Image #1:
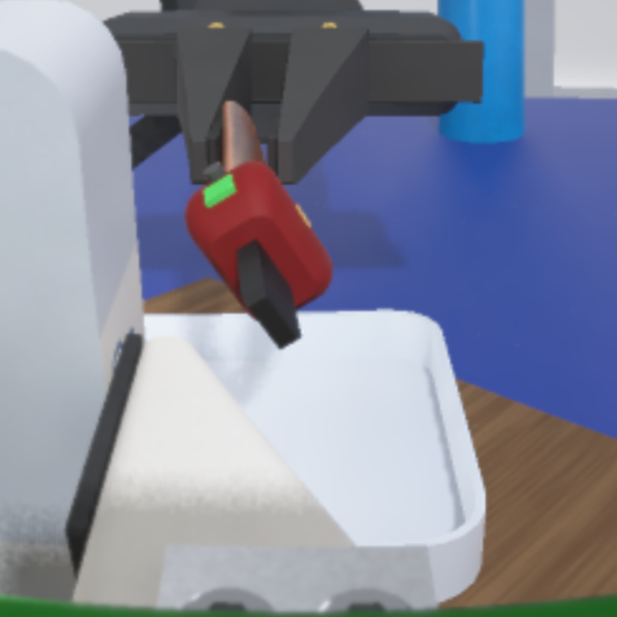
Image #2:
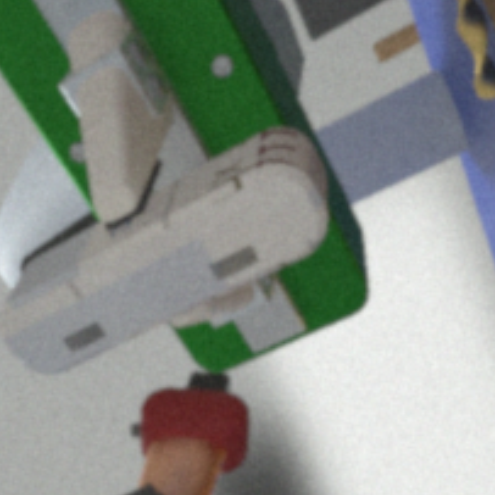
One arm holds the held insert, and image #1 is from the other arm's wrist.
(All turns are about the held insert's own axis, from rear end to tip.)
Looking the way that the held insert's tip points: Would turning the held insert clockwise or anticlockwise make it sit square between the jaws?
anticlockwise
